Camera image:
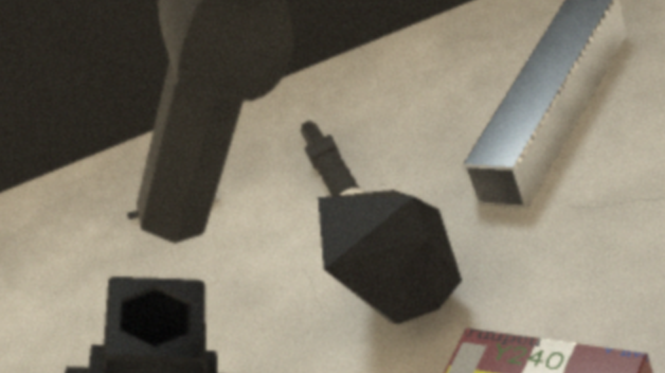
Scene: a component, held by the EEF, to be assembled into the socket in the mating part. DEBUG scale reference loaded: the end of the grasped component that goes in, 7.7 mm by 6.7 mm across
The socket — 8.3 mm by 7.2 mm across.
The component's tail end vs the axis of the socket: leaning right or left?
Right
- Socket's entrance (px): (155, 315)
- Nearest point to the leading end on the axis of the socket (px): (159, 248)

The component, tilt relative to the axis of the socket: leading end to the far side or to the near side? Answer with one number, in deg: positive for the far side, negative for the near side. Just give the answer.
-8
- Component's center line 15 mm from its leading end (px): (203, 93)
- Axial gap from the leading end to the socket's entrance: 1.03 cm
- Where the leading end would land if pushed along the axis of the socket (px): (165, 289)
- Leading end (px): (169, 221)

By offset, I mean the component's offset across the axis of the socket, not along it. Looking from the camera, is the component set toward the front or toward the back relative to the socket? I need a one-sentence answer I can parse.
It is set toward the back.

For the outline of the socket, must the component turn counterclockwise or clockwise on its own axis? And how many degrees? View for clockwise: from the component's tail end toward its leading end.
8° clockwise
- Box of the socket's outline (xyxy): [121, 289, 189, 343]
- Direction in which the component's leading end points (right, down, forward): [-0.18, 0.76, 0.63]
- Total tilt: 12°
